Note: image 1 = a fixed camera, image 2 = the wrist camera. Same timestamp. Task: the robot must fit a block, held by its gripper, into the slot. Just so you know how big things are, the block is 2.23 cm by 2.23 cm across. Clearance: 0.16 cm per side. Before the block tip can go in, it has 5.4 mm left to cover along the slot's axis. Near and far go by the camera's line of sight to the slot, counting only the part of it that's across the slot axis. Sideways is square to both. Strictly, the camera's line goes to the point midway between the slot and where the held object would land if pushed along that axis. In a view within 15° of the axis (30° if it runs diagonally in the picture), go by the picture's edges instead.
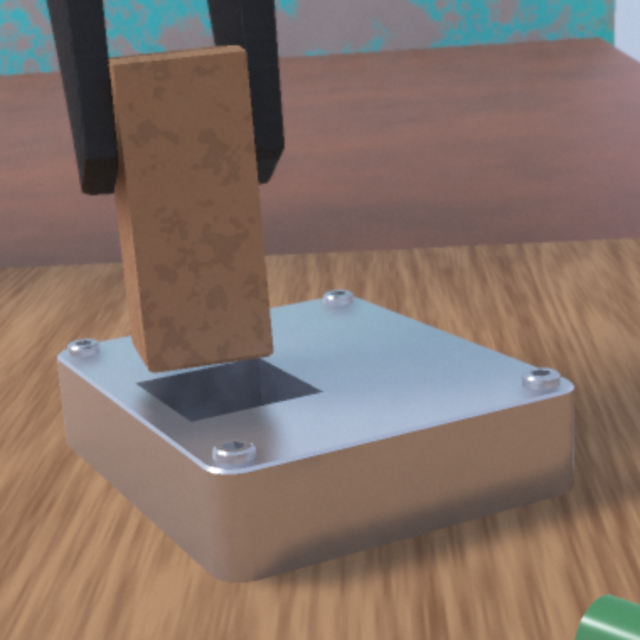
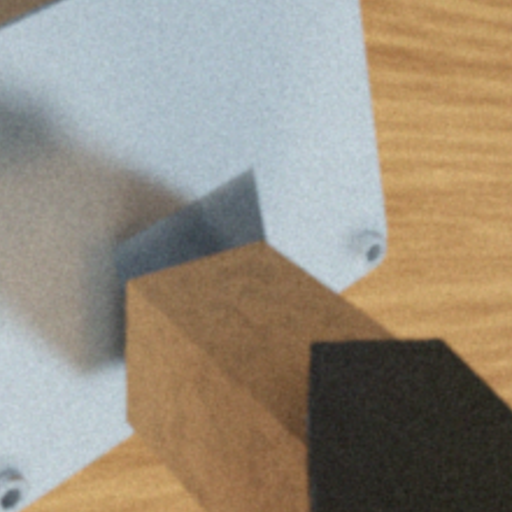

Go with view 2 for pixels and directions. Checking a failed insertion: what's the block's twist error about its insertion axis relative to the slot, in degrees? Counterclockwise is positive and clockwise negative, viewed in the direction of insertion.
-14.2°
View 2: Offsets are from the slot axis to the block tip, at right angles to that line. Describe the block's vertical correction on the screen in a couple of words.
Move it up
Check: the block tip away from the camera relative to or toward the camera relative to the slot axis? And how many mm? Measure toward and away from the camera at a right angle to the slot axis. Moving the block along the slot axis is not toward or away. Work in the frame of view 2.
Toward, 1.6 mm
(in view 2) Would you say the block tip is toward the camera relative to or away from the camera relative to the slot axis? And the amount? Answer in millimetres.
Toward, 1.6 mm
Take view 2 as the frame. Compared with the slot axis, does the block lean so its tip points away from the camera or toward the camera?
Away
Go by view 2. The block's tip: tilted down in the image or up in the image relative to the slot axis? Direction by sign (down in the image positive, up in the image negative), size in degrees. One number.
-3.1
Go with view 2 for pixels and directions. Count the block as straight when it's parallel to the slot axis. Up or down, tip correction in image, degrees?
Down 3.1°
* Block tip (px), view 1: (200, 352)
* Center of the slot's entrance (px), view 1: (226, 387)
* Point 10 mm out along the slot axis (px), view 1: (222, 334)
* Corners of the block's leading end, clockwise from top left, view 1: (138, 348), (244, 333), (268, 356), (153, 373)
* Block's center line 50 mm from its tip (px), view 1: (171, 73)
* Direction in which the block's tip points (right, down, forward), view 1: [0.10, 0.97, 0.24]
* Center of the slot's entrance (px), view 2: (200, 277)
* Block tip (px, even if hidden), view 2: (191, 326)
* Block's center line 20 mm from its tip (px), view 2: (280, 407)
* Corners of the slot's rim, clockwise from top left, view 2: (111, 250), (253, 165), (277, 301), (147, 388)
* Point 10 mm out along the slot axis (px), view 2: (244, 309)
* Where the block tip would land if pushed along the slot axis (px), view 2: (168, 308)
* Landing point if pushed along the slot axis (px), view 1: (203, 380)
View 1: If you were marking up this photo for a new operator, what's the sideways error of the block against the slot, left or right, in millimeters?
Left, 4.2 mm
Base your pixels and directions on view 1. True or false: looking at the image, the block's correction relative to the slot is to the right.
True
